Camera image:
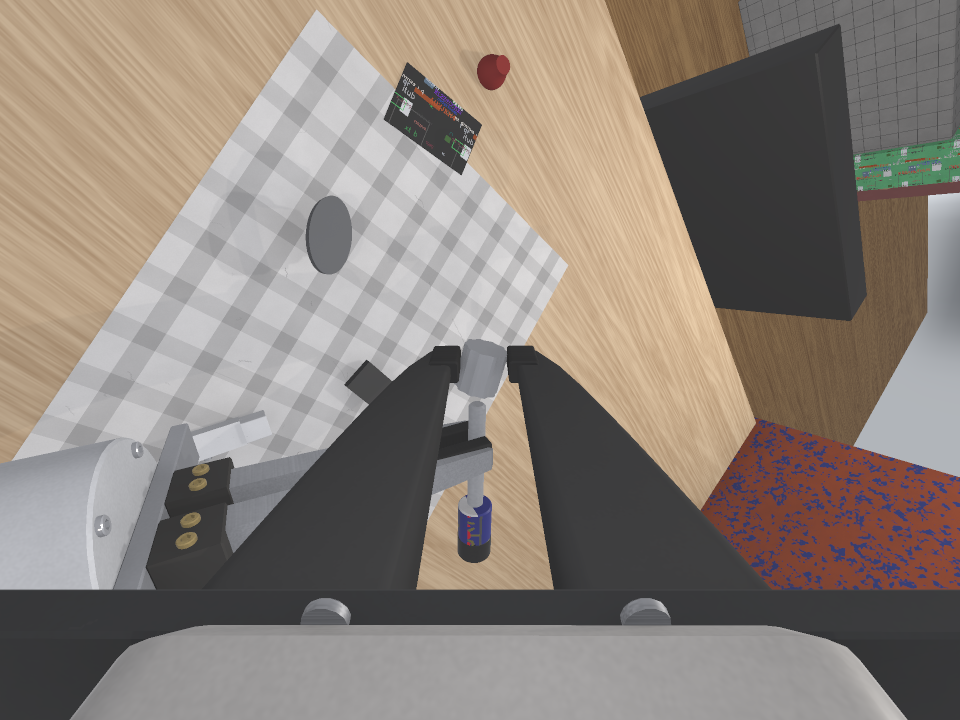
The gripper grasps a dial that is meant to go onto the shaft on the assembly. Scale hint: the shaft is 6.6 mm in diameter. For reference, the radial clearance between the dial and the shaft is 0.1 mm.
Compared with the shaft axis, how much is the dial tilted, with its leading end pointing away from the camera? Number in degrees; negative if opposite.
-1
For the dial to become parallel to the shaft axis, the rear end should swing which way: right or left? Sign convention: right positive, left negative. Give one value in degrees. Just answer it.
-13
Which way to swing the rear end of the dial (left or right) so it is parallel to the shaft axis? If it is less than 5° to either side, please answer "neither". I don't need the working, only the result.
left
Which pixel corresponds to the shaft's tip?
(477, 403)
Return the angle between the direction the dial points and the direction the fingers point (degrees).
90
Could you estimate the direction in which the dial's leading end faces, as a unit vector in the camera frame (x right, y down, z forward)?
[-0.26, 0.90, 0.36]
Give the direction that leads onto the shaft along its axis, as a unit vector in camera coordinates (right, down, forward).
[-0.02, 0.92, 0.38]
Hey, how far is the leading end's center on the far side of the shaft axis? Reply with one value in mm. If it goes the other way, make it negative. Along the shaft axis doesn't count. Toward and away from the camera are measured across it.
-6.8
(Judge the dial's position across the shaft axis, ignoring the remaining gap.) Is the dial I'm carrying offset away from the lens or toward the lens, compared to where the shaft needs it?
It's offset toward the lens.
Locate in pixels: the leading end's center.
(475, 387)
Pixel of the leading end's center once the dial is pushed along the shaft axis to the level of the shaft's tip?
(474, 412)
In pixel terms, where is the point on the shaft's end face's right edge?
(483, 403)
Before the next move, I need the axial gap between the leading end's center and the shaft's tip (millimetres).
10.1
